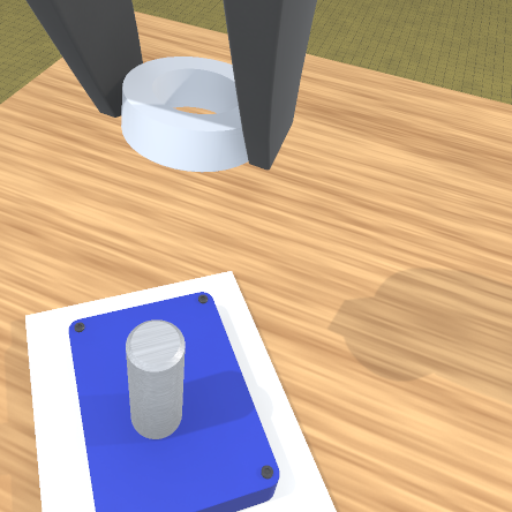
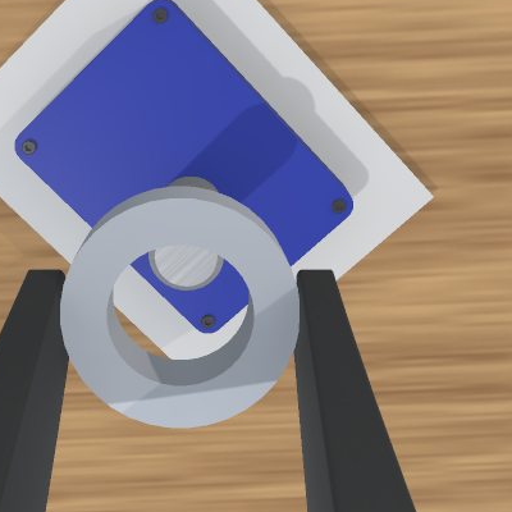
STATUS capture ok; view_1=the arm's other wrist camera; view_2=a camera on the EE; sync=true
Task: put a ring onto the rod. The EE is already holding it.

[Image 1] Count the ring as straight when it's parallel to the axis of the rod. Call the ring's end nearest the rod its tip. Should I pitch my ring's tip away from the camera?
Yes.

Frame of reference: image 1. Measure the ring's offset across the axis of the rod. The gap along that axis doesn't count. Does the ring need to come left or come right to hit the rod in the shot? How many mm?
Left, 12 mm

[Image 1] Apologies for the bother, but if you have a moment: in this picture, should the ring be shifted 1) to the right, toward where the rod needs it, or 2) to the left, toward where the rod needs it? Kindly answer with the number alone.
2

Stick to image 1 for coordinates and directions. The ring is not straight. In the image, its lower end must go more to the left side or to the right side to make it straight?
right

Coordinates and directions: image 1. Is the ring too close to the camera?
No.

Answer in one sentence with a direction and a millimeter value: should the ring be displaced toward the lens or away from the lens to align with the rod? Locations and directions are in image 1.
It should be displaced 18 mm toward the lens.

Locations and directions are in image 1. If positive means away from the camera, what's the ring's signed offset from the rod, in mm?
+18 mm
